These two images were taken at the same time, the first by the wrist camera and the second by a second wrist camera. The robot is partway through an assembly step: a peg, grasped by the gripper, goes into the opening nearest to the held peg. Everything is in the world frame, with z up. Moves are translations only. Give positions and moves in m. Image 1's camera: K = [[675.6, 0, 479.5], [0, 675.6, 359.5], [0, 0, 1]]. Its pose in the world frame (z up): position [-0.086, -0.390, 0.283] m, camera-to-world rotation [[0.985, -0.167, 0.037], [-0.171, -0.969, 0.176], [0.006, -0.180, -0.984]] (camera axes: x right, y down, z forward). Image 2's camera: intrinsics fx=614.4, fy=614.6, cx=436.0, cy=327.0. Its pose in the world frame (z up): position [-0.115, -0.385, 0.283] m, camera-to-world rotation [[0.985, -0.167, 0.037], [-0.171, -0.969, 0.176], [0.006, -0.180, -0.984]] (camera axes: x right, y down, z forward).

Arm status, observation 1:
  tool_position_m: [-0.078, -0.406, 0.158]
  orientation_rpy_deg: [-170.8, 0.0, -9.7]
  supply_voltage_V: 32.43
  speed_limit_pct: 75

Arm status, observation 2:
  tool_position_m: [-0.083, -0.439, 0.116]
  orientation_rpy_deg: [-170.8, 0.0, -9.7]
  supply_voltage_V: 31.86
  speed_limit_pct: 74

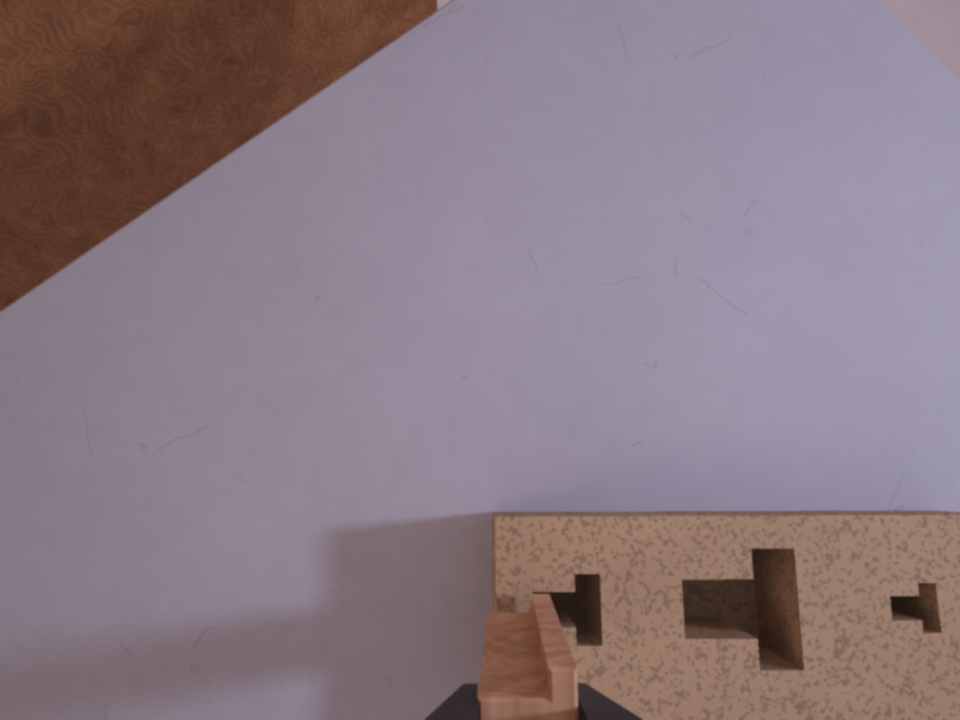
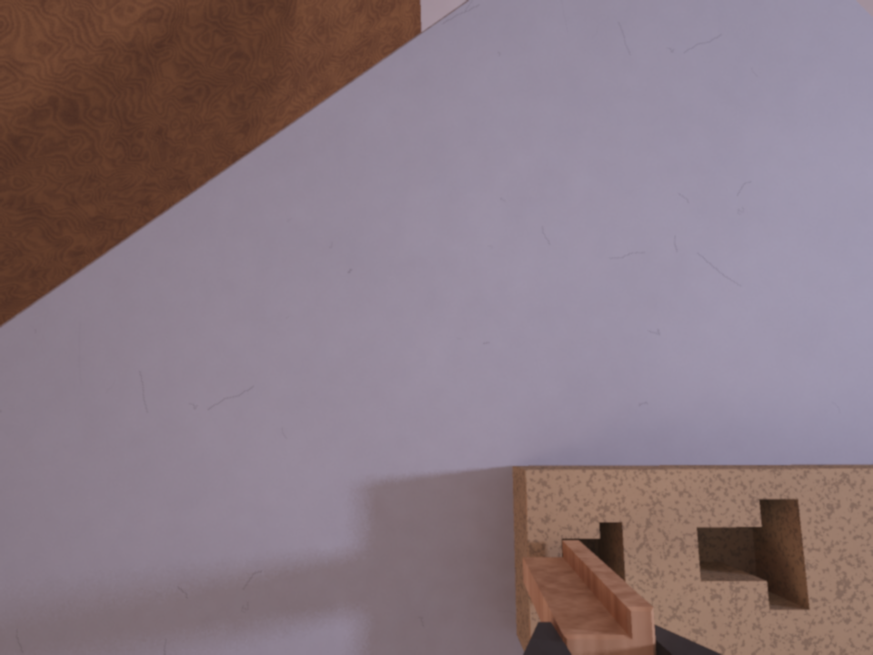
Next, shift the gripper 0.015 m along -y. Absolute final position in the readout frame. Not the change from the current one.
[-0.083, -0.454, 0.116]

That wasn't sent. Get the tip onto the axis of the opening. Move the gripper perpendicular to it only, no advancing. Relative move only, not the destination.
[0.018, 0.001, 0.000]

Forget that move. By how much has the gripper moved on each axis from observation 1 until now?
[-0.005, -0.033, -0.042]
